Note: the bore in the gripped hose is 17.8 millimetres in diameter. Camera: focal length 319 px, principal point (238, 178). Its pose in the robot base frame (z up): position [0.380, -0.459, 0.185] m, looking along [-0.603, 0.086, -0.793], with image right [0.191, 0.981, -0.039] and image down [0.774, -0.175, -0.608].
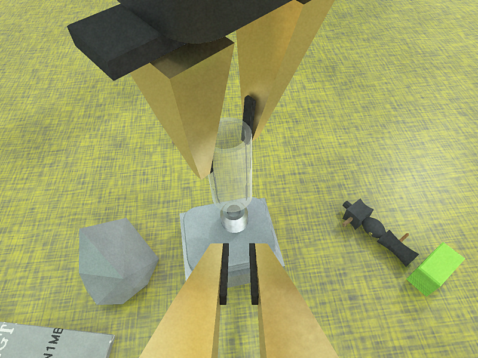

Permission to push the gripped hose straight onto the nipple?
Yes. It's lined up and straight, so push it straight on.
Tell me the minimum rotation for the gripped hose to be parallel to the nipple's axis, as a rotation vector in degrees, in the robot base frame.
[0, 0, 0]
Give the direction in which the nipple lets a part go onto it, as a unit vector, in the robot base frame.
[0.00, 0.00, -1.00]
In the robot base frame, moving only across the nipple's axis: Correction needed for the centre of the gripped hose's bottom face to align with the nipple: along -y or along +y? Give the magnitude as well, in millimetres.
0 mm
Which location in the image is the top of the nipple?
(233, 210)
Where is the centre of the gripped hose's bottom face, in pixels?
(232, 195)
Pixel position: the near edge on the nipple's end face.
(234, 220)
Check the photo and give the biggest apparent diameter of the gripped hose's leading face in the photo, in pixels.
40 px
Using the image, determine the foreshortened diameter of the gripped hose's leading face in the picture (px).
33 px
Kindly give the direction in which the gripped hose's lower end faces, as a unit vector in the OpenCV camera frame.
[0.04, 0.61, 0.79]
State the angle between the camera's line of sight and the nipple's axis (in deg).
32°
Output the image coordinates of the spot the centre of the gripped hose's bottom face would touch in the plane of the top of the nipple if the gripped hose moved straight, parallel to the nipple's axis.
(233, 210)
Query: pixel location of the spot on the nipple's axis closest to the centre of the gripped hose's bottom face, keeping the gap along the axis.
(232, 195)
